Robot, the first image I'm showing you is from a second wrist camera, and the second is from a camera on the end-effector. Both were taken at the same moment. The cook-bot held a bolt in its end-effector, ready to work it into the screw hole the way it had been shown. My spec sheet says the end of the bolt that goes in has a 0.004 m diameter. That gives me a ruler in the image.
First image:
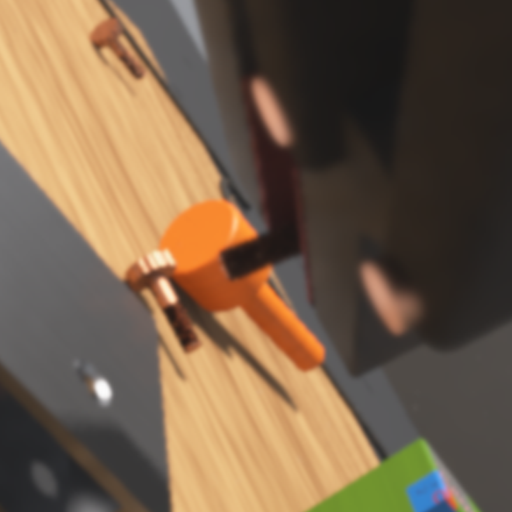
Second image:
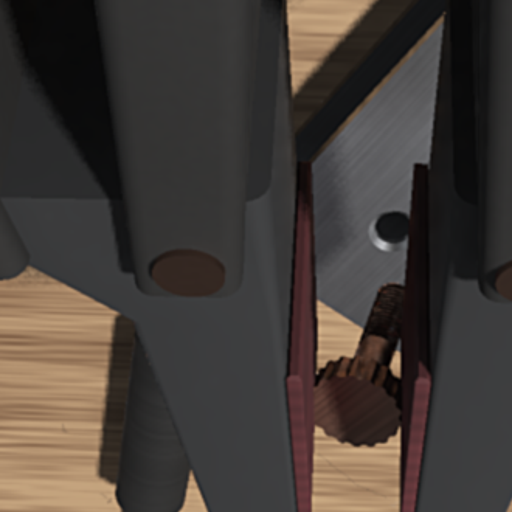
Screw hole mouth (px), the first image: (93, 382)
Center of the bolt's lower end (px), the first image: (226, 265)
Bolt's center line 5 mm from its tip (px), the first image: (268, 249)
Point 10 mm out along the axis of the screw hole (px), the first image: (165, 334)
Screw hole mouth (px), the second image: (393, 231)
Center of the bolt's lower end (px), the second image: (395, 296)
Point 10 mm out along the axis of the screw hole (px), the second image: (394, 280)
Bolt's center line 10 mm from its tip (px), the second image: (374, 354)
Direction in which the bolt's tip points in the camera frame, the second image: [0.25, -0.68, 0.69]
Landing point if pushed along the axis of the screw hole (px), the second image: (393, 185)
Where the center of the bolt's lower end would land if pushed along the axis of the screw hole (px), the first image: (63, 372)
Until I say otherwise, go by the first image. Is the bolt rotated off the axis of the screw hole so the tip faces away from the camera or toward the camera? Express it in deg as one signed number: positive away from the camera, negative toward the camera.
5.9
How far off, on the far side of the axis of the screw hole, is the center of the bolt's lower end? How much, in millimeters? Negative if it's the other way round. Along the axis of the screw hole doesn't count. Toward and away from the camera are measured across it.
-6
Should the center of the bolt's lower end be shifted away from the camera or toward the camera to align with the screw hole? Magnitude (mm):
6 mm away
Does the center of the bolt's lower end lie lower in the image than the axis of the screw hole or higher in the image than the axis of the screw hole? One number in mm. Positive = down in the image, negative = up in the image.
-3
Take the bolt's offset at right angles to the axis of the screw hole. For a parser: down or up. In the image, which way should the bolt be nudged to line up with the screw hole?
down
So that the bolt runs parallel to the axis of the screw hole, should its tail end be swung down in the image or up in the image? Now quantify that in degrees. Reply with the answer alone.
11.5° up
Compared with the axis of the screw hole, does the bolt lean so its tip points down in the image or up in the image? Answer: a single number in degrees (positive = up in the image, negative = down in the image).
11.5
